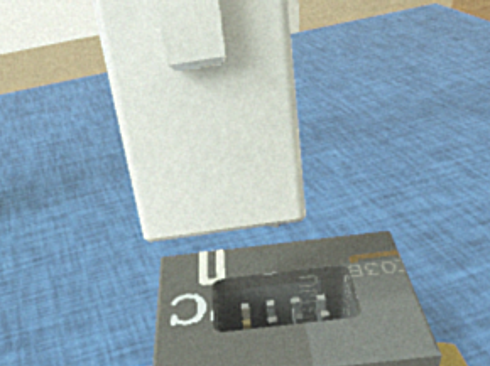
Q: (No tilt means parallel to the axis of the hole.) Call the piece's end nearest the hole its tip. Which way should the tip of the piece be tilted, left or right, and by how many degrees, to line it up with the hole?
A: Left, 2 degrees

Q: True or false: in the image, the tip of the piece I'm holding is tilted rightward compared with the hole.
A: True

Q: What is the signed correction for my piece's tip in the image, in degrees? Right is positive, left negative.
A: -2°

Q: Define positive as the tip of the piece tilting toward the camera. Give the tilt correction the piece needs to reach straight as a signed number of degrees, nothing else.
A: -21

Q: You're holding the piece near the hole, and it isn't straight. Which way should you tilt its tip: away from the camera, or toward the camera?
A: away

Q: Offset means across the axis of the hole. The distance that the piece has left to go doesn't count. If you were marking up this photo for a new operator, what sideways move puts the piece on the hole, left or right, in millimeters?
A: Right, 4 mm

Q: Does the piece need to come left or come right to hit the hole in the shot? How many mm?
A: Right, 4 mm

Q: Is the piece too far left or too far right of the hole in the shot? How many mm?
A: Left, 4 mm
